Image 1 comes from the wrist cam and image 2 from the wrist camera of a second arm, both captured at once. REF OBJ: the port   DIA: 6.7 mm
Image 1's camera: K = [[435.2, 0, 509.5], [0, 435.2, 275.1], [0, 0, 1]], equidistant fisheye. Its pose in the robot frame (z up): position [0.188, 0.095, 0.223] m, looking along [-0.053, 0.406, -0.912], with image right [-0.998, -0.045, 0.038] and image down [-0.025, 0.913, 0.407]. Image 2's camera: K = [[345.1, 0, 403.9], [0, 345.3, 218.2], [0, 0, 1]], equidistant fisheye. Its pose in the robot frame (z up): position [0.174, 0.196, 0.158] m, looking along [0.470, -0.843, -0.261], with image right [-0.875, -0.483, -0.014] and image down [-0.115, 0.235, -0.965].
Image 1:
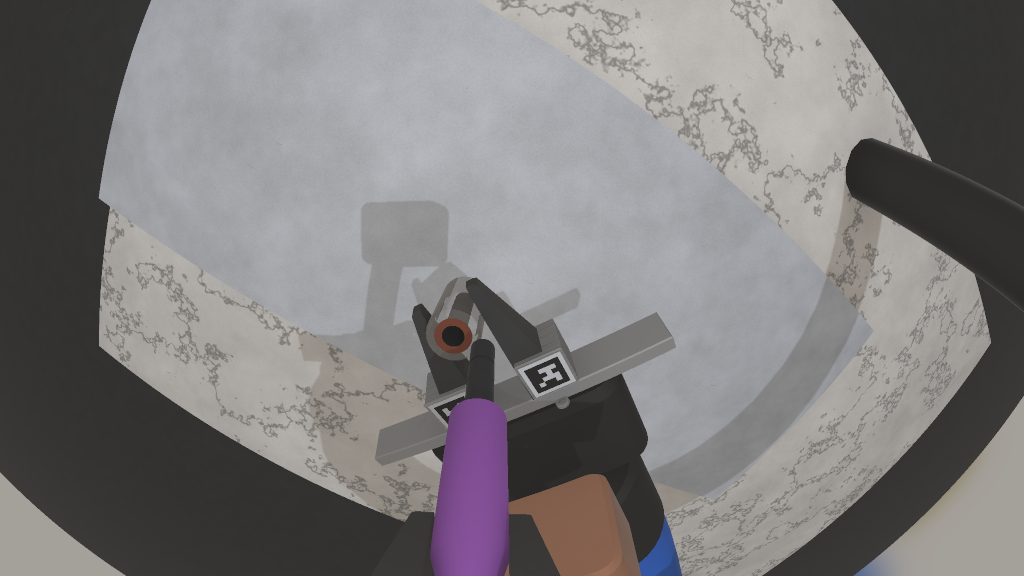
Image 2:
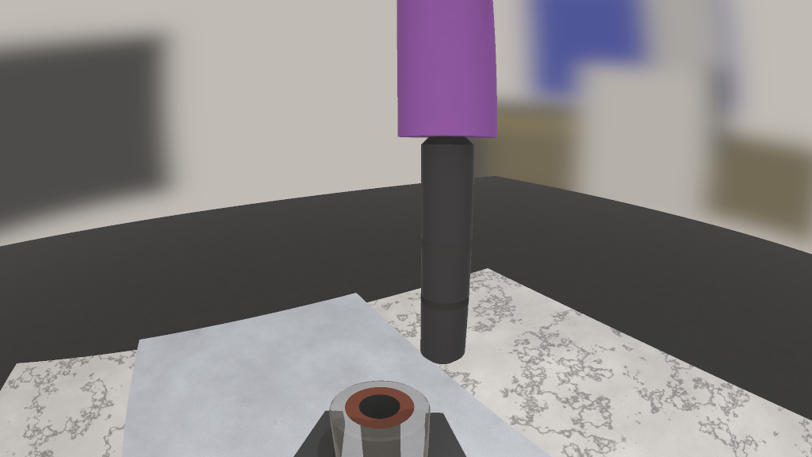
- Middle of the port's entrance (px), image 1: (453, 336)
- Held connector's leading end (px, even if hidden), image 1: (483, 347)
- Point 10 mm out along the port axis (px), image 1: (448, 351)
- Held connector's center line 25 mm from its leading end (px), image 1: (478, 406)
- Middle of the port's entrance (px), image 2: (379, 406)
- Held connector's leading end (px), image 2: (442, 355)
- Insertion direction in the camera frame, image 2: [0.00, 0.99, 0.12]
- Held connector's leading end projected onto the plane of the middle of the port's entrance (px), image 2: (439, 415)
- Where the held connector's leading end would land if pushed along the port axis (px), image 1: (485, 330)
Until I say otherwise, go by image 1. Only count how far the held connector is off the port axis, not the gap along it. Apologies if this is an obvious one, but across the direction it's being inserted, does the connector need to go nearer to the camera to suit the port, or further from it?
further
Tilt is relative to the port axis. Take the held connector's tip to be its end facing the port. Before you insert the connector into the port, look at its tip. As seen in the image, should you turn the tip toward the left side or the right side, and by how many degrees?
The right side, 3 degrees
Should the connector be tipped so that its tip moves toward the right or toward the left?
Its tip should move toward the right.
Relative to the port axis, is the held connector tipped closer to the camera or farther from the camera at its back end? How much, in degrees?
4° farther
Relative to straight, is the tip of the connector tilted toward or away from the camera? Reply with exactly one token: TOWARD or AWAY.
TOWARD
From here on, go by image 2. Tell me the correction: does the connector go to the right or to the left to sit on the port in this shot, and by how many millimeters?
To the left, 9.5 millimeters
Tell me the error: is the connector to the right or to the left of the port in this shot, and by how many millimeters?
To the right, 9.5 millimeters
